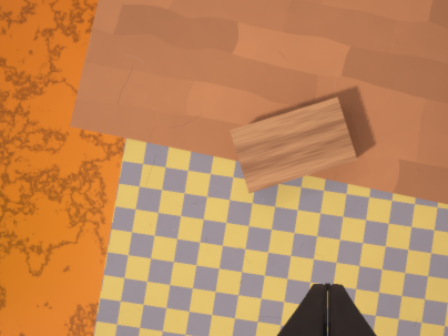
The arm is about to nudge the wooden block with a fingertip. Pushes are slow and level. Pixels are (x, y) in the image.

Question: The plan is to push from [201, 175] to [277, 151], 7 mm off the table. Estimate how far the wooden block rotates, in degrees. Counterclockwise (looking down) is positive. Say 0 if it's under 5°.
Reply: 0
